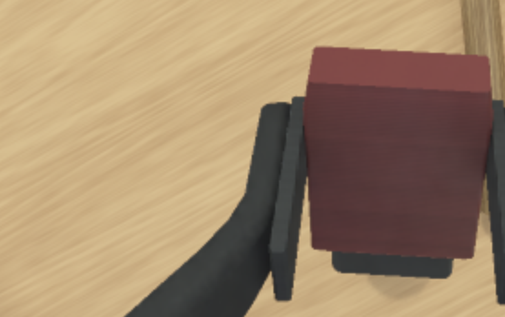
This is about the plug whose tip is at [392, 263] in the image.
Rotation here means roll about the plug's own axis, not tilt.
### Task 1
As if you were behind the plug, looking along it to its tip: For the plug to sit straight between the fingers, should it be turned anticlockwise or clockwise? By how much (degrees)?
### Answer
2° anticlockwise
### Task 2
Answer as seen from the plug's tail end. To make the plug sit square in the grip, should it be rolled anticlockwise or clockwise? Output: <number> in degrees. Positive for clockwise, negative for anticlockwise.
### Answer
-2
